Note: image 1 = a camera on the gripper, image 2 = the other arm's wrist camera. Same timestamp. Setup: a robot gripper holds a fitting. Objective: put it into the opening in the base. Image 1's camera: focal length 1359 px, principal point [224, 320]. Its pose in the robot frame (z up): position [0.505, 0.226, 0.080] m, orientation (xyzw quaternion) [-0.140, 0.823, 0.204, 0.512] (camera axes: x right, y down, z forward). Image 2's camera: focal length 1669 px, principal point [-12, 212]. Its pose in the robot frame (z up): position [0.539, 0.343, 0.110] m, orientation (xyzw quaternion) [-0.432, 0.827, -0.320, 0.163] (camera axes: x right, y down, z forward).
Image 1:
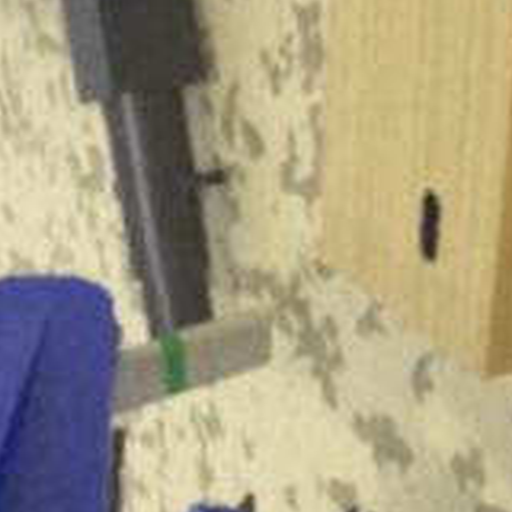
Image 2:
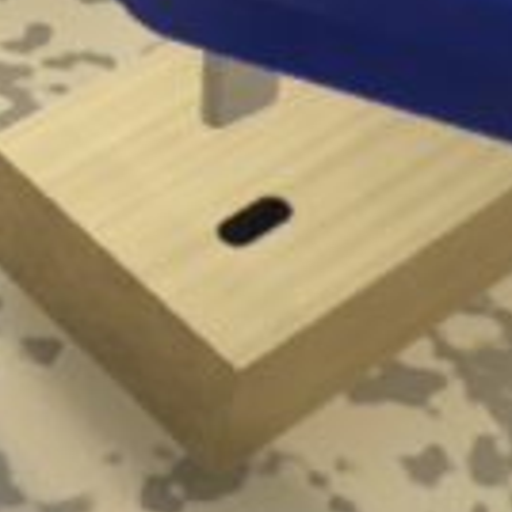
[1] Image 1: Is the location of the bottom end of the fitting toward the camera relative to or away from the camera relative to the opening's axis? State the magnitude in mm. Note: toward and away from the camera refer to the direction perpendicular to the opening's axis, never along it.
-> 1.3 mm away
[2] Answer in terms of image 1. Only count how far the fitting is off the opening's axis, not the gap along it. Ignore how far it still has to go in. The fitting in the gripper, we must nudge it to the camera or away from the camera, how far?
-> To the camera, 1.3 mm.
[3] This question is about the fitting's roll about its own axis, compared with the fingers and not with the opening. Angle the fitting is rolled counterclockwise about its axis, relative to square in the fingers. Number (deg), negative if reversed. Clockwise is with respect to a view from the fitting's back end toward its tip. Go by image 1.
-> -9
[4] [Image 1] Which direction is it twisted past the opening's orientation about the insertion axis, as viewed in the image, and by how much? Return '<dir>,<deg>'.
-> clockwise,9
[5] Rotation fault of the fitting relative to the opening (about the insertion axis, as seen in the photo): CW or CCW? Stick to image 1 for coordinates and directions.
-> CW
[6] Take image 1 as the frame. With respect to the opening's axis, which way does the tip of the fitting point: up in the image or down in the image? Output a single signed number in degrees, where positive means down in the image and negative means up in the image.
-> -5
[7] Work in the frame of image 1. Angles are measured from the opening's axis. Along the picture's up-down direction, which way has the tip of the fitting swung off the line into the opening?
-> Upward
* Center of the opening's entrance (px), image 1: [429, 226]
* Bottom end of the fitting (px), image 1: [266, 335]
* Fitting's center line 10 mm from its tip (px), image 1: [160, 369]
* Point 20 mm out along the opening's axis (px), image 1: [229, 266]
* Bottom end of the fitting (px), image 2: [239, 106]
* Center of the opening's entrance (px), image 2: [254, 221]
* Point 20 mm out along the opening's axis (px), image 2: [291, 25]
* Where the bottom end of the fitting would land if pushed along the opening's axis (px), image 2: [211, 273]
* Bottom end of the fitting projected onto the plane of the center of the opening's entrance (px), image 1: [436, 297]
